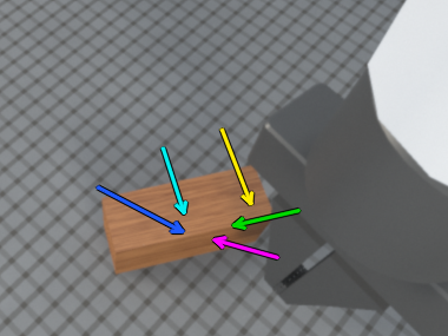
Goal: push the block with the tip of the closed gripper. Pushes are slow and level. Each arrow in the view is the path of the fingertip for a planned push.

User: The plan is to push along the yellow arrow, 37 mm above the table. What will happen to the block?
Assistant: It slides, and turns clockwise by about 30° (seen from above).
